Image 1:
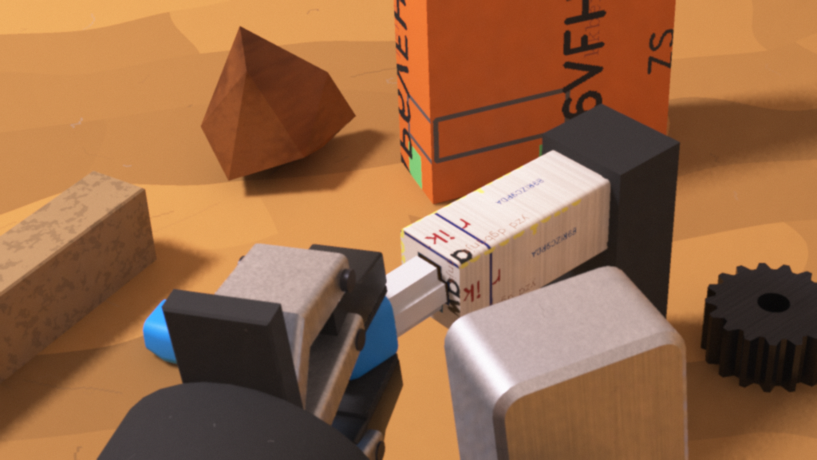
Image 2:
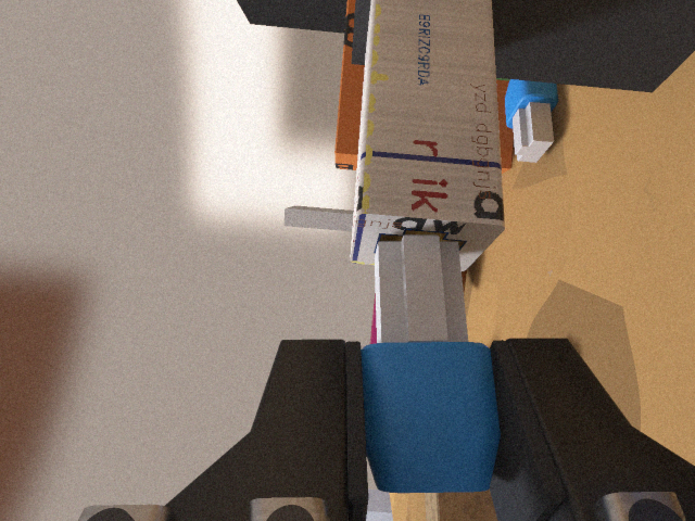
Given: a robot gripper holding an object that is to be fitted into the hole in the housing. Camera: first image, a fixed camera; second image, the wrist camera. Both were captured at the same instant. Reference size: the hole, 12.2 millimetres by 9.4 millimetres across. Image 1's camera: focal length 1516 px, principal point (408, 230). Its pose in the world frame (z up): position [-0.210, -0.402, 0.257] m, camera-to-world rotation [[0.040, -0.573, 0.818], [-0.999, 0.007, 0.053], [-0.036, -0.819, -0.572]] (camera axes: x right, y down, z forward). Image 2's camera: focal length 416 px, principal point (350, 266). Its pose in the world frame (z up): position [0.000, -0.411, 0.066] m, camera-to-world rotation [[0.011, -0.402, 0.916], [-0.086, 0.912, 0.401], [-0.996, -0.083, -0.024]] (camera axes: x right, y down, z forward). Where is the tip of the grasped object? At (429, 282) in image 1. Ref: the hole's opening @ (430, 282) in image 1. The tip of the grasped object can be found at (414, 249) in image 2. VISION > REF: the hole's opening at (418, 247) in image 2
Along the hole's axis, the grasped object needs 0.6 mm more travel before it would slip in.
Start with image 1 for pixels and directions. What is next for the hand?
Tilt the object's back end 3 degrees toward the top of the picture and 3 degrees nearer to the camera, pivoting on its tip. Shift the object 1 mm further from the camera. Then guide it straight in.
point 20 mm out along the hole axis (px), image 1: (361, 320)
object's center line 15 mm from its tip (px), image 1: (378, 315)
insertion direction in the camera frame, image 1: [0.76, -0.40, 0.52]
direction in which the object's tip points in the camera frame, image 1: [0.75, -0.46, 0.47]
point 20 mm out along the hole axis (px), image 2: (415, 381)
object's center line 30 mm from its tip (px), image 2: (428, 467)
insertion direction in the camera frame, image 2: [0.07, -0.94, 0.33]
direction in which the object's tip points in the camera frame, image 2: [-0.01, -0.94, 0.33]
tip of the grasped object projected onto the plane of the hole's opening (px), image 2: (414, 245)
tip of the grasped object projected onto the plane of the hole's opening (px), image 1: (431, 280)
